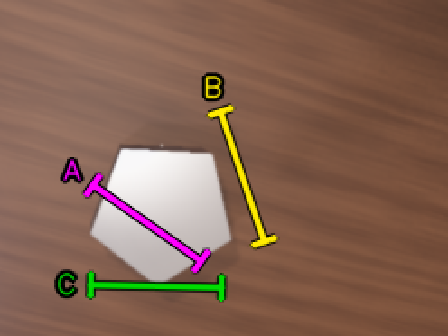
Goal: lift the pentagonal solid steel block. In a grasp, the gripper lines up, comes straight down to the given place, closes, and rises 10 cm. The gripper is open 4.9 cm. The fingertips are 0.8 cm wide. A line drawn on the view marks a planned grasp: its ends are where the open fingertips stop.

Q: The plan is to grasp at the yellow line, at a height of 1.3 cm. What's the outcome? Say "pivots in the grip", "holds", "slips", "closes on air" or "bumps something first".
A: closes on air
